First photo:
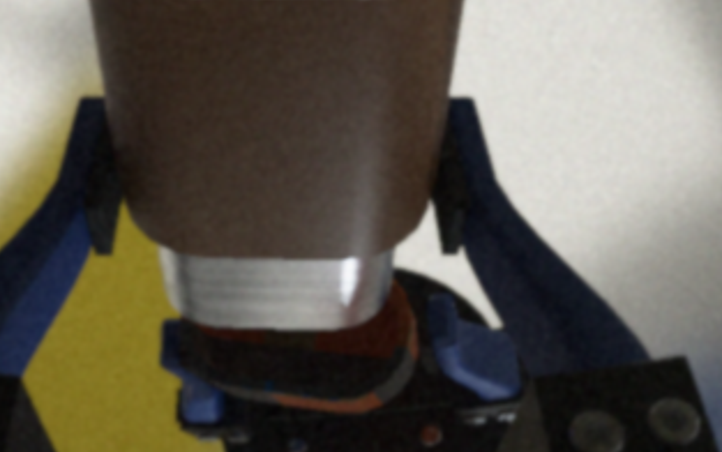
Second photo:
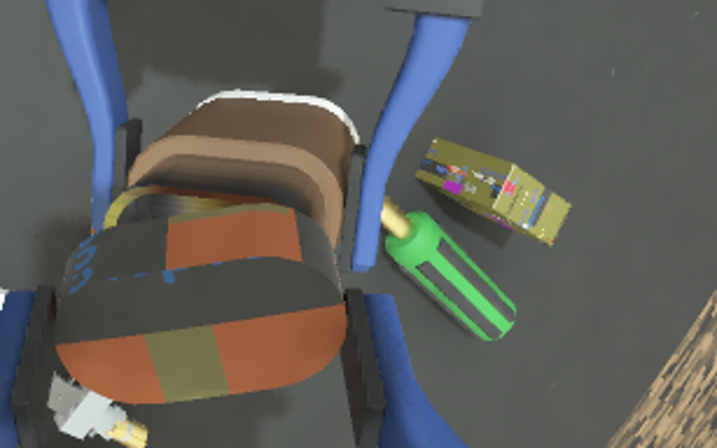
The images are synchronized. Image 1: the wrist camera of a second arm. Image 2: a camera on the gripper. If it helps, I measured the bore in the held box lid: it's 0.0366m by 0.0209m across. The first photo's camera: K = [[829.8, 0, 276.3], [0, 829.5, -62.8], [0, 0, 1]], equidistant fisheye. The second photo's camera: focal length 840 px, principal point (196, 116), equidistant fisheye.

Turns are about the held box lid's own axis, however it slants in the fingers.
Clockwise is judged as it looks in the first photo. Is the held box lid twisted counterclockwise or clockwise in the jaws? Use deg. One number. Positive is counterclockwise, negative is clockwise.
-11.8
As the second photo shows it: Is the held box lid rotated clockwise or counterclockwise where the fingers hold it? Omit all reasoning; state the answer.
counterclockwise
